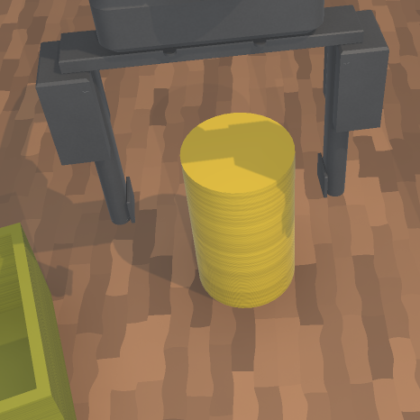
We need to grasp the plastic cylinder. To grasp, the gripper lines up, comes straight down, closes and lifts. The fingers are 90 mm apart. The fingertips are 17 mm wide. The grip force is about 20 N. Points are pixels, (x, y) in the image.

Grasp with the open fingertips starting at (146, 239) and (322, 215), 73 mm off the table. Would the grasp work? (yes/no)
no
